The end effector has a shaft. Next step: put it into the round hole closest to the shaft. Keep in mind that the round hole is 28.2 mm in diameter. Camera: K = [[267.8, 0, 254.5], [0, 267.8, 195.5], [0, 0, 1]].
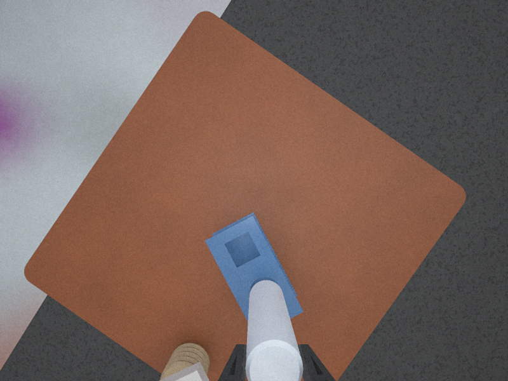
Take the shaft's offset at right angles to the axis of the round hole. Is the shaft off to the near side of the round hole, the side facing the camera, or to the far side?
near
